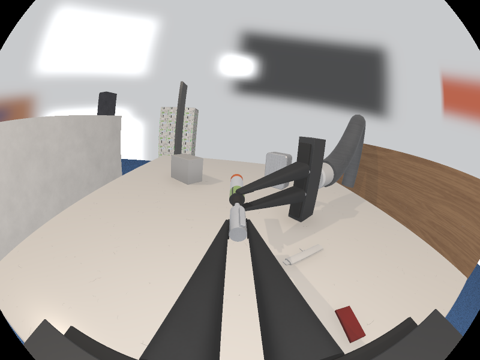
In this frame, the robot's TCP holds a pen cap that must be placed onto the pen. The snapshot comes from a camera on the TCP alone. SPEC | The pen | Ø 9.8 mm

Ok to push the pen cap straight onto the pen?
Yes. It's lined up and straight, so slide it straight on.
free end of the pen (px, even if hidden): [237, 208]
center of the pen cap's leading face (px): [237, 211]
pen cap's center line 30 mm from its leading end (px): [238, 232]
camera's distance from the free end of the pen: 15.4 cm
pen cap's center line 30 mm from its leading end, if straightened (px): [238, 232]
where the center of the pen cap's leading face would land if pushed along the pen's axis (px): [237, 208]
